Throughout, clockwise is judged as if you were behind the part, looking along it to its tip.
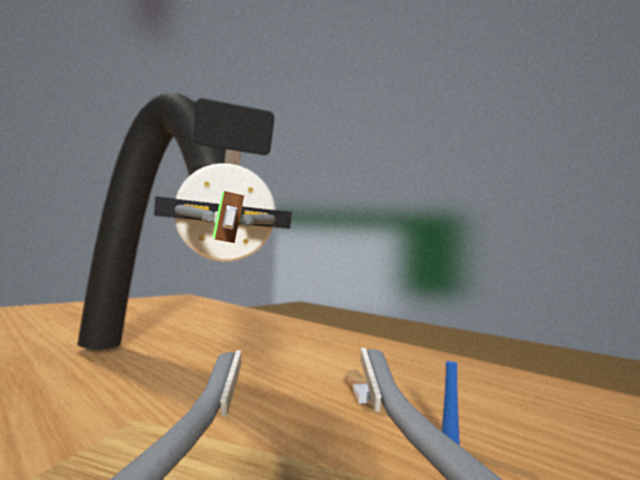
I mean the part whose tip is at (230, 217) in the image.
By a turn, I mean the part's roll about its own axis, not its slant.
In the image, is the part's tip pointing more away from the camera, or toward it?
toward

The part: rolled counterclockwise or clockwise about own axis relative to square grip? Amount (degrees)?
counterclockwise, 6°
